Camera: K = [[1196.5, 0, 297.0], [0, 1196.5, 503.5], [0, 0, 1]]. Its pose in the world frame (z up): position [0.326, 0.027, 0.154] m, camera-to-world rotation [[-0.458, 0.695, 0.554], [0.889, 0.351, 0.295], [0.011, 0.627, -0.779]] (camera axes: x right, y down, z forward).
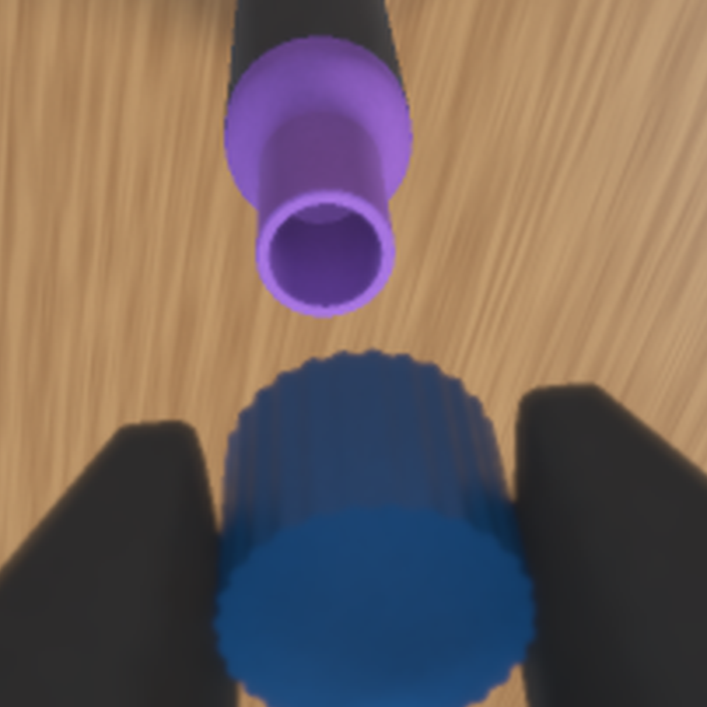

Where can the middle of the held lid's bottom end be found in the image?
(361, 466)

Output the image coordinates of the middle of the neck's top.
(325, 256)

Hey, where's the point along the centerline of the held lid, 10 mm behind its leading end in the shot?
(370, 574)

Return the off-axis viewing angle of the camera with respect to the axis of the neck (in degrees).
27.3

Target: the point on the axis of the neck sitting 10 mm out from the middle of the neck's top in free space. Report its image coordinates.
(329, 319)

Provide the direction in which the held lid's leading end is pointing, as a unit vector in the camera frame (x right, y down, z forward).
[-0.01, -0.63, 0.78]

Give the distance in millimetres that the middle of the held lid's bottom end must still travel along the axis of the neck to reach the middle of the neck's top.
28.3 mm

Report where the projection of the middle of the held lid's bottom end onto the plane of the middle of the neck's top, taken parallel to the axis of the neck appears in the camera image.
(342, 254)

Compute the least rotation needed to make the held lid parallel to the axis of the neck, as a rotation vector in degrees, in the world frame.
[0, 0, 0]

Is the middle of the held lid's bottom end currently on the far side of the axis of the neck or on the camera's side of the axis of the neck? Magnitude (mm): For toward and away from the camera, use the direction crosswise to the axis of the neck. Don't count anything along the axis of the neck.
0.0 mm

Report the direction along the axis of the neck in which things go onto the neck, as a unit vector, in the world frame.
[0.00, 0.00, -1.00]

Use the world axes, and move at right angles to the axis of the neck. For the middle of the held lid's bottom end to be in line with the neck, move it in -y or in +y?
-y

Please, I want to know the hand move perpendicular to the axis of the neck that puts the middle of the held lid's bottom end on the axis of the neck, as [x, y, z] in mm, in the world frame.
[0.8, -1.2, 0.0]
